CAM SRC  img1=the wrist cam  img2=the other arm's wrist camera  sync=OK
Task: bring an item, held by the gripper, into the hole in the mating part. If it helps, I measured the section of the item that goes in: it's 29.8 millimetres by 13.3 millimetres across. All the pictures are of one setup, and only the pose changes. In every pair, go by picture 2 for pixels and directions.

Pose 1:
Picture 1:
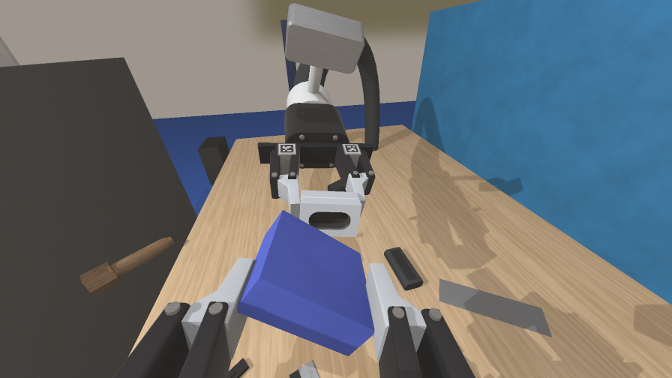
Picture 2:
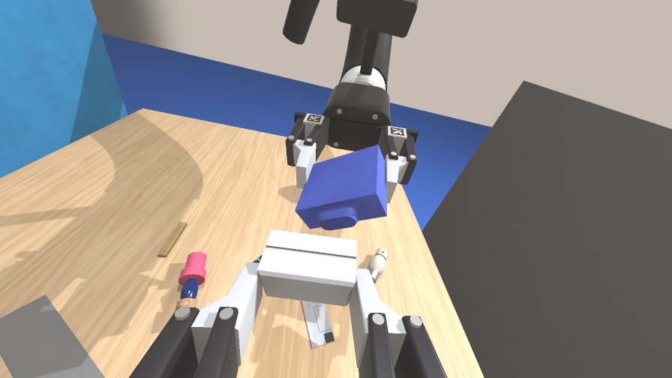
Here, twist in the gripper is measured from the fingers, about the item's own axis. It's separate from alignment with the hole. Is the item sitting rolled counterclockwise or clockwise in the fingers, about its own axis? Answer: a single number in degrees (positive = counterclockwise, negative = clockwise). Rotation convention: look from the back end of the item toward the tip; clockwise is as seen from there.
-30

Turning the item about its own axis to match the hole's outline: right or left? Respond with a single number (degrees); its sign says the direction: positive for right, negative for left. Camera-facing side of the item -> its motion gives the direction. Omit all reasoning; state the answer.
30

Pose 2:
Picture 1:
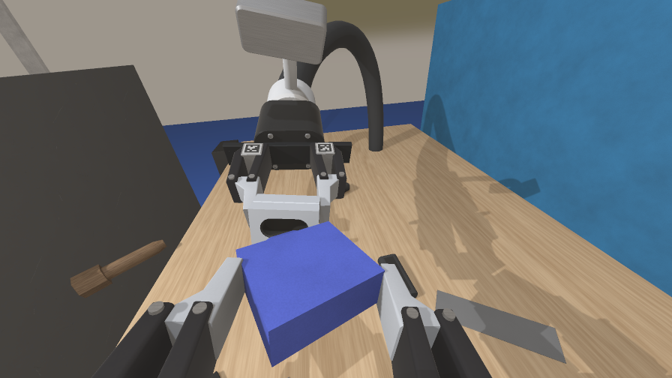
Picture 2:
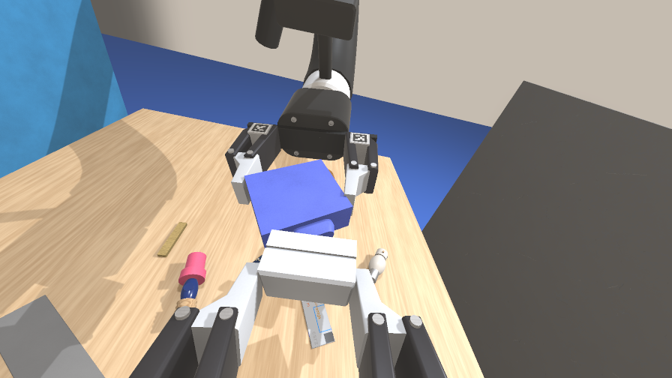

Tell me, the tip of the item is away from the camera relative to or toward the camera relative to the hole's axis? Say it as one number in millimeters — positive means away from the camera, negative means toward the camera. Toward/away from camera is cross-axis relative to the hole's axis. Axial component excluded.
3.7

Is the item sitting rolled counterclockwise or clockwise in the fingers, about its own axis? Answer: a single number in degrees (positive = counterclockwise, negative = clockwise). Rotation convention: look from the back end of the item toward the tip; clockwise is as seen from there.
3

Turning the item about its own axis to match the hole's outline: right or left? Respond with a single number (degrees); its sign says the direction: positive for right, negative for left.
-1

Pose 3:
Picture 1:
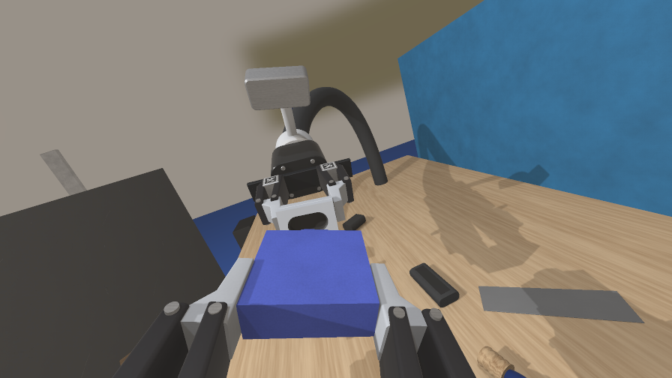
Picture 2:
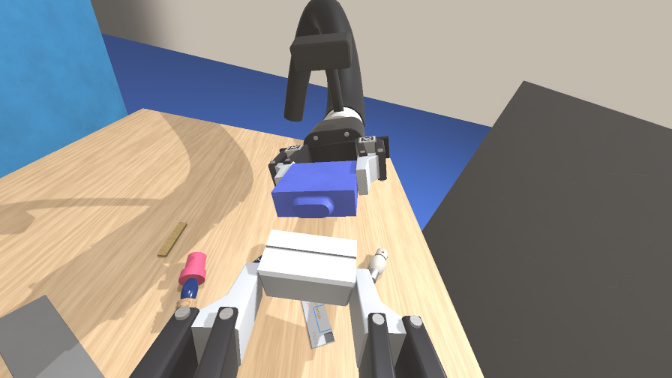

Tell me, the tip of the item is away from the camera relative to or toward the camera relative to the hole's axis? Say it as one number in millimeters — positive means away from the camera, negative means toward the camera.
1.7

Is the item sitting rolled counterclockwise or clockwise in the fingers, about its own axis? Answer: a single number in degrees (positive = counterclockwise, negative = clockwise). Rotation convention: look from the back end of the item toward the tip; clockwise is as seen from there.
3

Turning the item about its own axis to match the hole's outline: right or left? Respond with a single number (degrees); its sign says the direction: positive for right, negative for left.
12

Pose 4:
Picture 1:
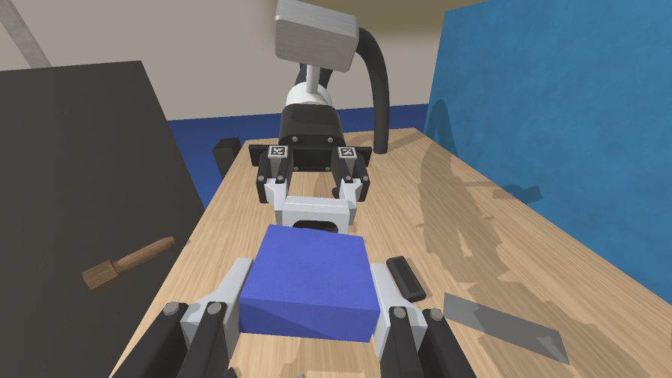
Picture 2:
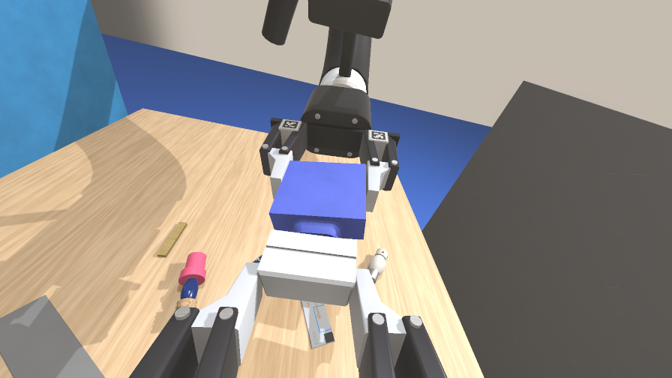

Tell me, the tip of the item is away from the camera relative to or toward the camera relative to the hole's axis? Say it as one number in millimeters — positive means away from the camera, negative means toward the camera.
0.0

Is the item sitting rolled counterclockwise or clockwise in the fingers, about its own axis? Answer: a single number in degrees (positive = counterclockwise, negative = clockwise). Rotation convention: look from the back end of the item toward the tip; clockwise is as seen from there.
-6

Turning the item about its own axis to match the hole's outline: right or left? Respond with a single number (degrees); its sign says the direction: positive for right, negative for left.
6

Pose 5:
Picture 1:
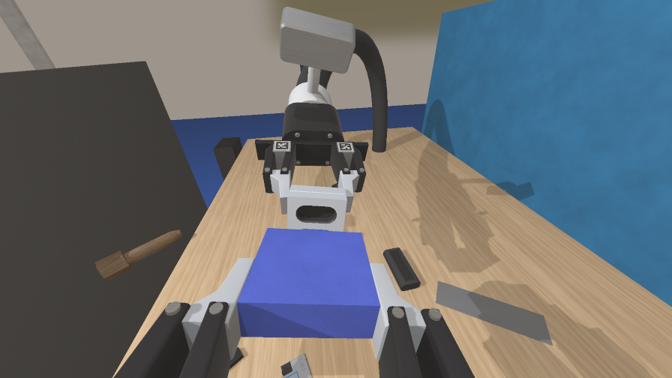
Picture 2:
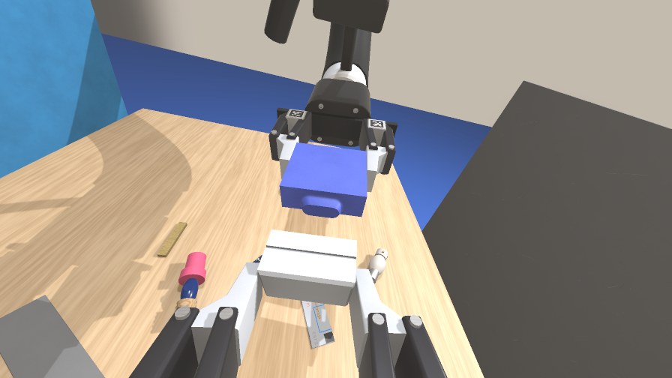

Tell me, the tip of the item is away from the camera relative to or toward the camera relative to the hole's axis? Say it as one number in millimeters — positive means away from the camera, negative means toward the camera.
0.0

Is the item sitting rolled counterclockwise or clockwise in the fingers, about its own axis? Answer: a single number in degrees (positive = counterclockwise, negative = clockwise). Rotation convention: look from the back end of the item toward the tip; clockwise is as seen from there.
0

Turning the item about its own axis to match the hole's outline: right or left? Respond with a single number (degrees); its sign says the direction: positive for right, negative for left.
0

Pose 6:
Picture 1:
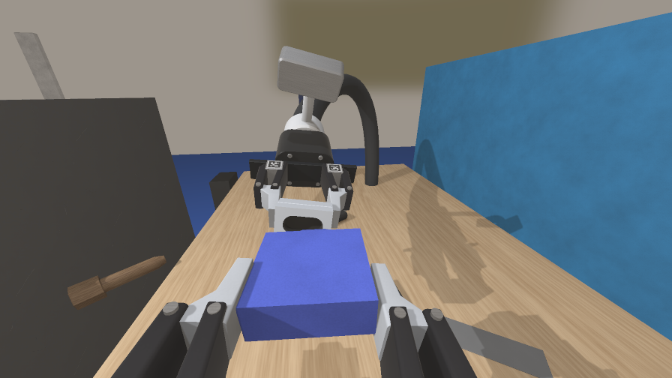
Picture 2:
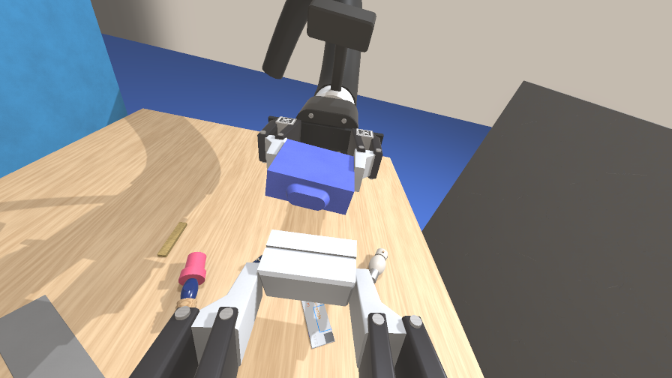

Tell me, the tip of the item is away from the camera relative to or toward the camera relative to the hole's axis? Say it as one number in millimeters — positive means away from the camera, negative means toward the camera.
-5.2

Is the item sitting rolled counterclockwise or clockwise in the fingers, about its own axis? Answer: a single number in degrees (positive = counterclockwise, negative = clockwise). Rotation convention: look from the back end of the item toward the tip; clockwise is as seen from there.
7

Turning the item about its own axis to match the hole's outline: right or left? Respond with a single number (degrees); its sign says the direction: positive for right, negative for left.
-9
